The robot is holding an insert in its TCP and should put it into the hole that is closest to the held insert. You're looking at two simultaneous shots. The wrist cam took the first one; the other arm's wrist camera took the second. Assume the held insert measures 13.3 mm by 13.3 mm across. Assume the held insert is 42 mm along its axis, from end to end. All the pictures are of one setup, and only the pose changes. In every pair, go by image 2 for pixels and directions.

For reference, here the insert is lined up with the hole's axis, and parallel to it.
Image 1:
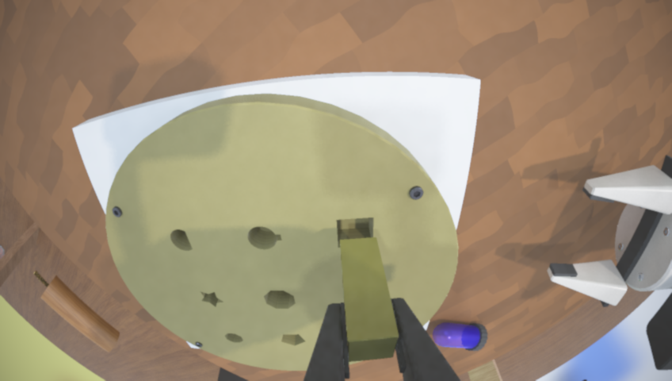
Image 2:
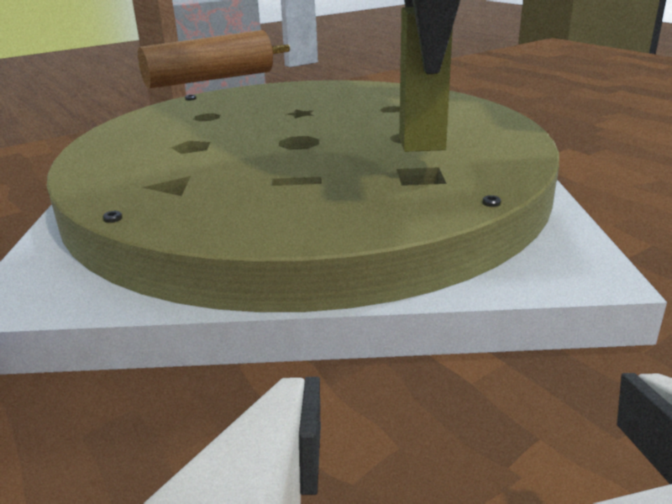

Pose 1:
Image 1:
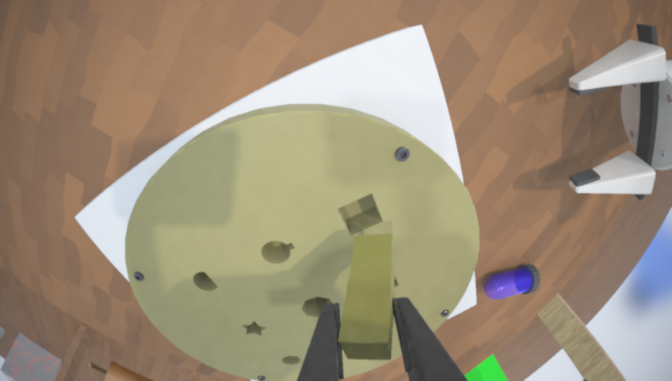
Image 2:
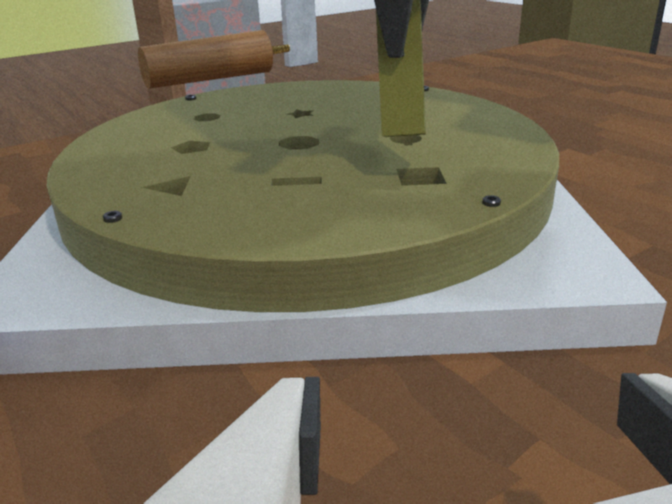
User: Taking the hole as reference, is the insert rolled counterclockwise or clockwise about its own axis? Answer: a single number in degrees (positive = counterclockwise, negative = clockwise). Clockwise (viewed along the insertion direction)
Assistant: -10
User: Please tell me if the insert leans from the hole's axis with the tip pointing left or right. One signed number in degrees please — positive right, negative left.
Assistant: 4
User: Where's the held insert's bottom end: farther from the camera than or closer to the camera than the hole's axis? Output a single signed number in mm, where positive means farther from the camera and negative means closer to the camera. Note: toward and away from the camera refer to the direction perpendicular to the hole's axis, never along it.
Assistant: -1.2
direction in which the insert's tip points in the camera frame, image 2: [0.06, 0.99, 0.15]

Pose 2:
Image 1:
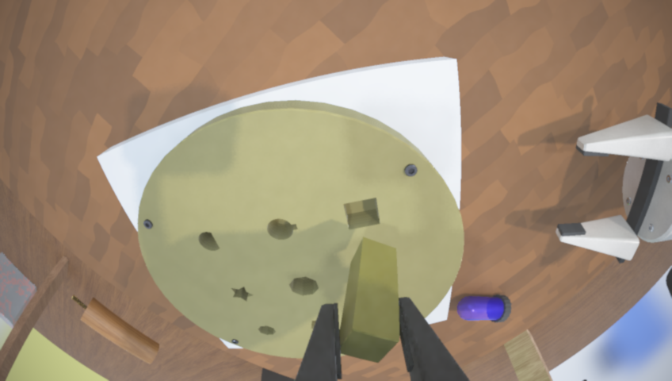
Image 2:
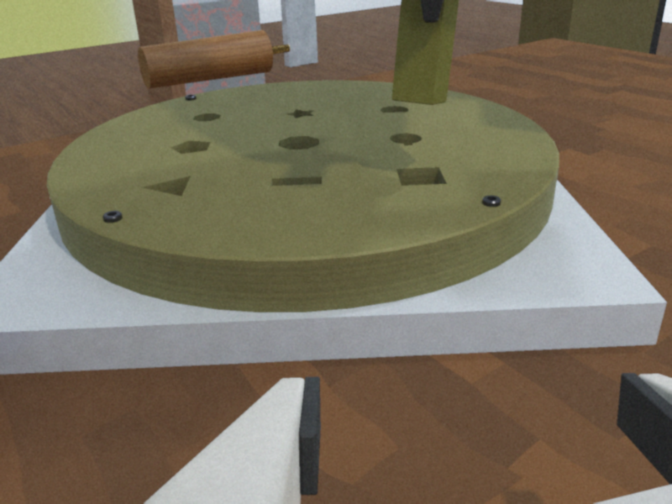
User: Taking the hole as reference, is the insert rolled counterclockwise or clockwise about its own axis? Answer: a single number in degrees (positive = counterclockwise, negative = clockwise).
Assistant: -30
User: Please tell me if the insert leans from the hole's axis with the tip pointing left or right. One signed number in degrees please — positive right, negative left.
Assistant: -4
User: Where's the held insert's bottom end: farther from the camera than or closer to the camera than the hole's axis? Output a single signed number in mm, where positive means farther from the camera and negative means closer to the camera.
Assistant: -1.2
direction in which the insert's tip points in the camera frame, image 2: [-0.07, 0.94, 0.32]

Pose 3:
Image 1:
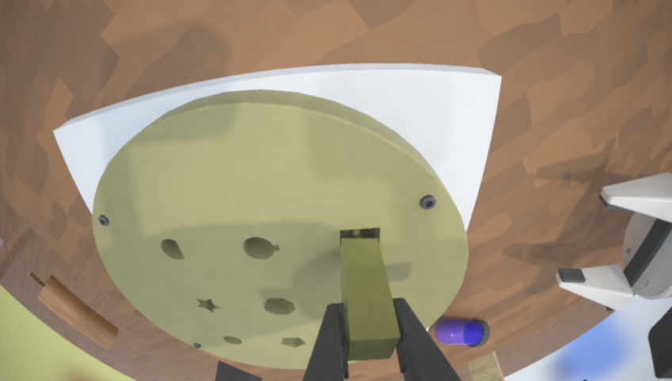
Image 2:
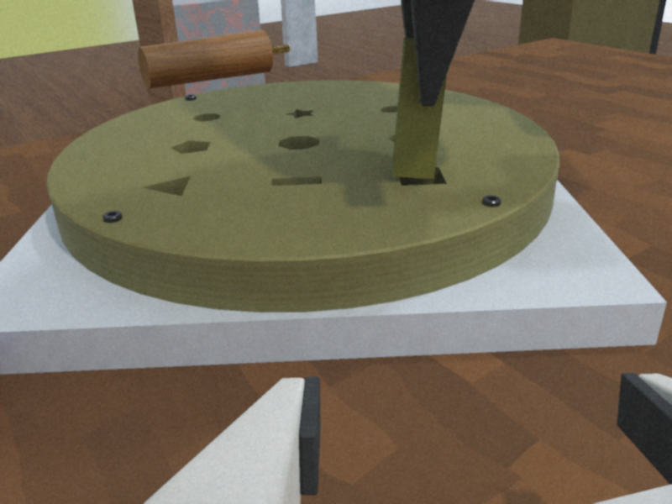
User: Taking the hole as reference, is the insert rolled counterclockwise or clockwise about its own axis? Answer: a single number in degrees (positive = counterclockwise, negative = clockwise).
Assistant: -6
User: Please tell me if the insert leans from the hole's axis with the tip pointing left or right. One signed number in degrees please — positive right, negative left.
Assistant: -4
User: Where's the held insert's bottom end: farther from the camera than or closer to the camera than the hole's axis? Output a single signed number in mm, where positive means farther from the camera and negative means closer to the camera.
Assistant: 0.5
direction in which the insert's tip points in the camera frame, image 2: [-0.04, 0.88, 0.47]

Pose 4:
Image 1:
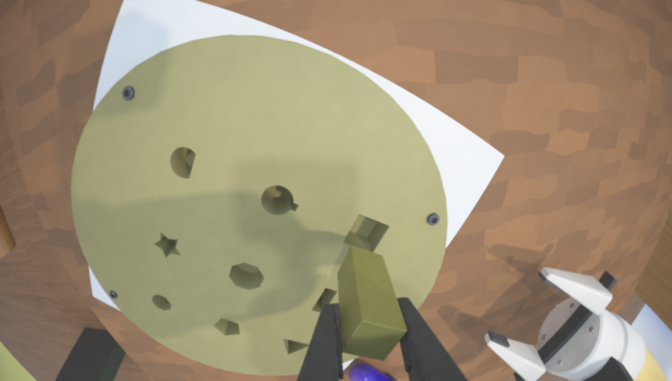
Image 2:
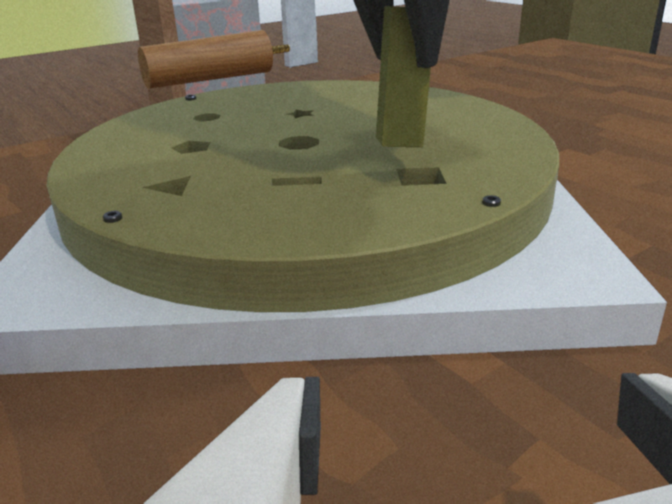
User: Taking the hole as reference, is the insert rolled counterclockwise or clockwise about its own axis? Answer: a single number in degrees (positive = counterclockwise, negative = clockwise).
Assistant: 4
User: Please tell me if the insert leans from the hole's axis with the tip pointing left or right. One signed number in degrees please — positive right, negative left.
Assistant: -3
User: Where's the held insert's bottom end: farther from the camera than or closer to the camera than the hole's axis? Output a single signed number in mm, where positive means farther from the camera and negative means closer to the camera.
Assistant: 0.2
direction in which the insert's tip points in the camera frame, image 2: [-0.04, 0.93, 0.36]
